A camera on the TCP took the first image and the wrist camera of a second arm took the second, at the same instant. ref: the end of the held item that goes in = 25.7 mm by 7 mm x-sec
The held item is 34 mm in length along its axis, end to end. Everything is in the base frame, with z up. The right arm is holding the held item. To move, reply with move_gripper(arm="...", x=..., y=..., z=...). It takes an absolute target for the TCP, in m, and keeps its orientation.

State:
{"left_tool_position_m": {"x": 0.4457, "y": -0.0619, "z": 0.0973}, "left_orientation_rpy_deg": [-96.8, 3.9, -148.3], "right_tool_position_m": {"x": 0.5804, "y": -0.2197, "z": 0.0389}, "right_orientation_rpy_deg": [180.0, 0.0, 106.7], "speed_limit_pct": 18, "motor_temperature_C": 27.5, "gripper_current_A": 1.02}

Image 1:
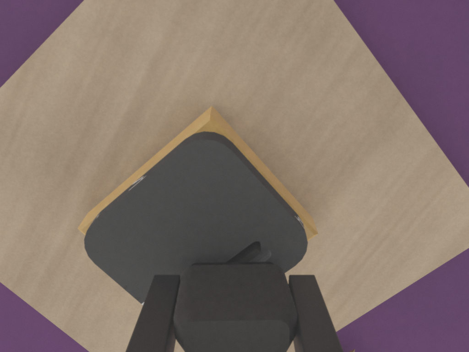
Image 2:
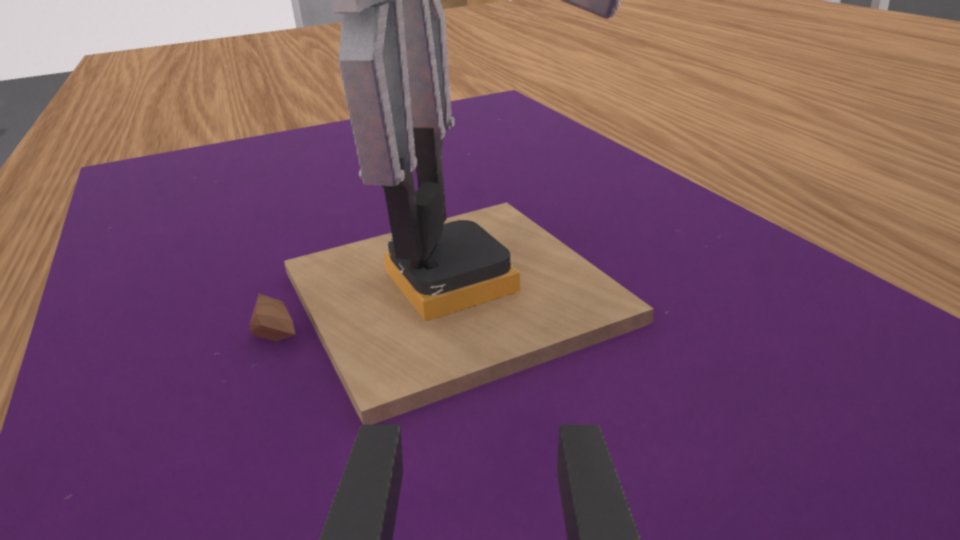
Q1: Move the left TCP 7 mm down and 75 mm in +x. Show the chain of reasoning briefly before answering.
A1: Now at {"x": 0.4457, "y": -0.0619, "z": 0.0973}
Move by {"x": 0.0750, "y": 0.0000, "z": -0.0070}
x: 0.4457 + 0.0750 = 0.5207
y: -0.0619 + 0.0000 = -0.0619
z: 0.0973 - 0.0070 = 0.0903
Final answer: move_gripper(arm="left", x=0.5207, y=-0.0619, z=0.0903)
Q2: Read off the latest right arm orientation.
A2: [180.0, 0.0, 106.7]
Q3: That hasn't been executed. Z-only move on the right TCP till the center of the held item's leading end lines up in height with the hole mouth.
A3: move_gripper(arm="right", x=0.5804, y=-0.2197, z=0.0379)
